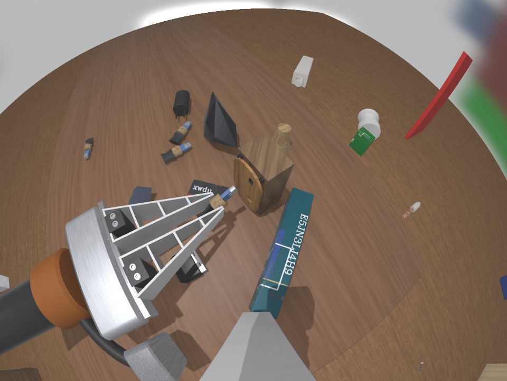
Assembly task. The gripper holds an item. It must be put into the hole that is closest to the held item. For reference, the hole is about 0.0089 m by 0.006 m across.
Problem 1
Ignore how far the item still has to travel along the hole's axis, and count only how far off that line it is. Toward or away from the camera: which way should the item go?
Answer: Toward the camera
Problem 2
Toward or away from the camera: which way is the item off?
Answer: Away from the camera
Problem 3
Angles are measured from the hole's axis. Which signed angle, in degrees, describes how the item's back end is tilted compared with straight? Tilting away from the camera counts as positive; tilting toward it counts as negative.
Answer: +19°
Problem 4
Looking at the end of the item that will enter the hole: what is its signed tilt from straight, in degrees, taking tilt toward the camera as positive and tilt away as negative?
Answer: 19°
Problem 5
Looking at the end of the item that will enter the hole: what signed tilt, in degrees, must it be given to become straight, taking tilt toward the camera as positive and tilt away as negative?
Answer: -19°
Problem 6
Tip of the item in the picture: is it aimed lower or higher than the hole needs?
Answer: higher
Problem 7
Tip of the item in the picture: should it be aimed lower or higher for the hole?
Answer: lower
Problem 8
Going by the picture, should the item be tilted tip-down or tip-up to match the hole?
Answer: tip-down
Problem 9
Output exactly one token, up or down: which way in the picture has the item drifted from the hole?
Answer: up
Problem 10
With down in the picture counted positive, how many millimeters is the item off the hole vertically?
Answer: -2.9 mm
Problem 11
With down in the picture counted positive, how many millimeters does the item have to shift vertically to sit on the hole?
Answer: 2.9 mm
